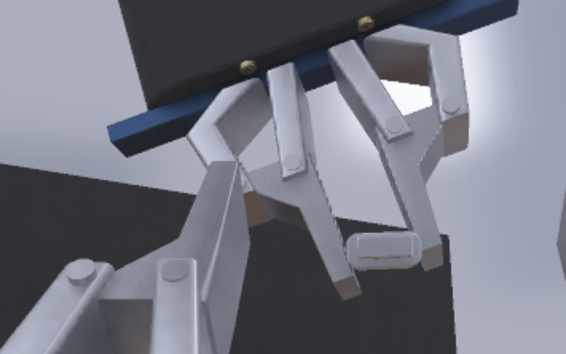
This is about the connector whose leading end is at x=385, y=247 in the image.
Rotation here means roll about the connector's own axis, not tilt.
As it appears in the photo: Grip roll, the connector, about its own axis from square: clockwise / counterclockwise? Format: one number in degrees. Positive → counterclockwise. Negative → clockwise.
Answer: -18

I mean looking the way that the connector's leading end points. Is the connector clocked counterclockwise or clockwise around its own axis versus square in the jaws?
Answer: Counterclockwise

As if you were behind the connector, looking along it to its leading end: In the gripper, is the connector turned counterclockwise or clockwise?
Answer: Counterclockwise

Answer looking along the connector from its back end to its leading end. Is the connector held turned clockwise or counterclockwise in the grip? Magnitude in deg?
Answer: Counterclockwise, 18°
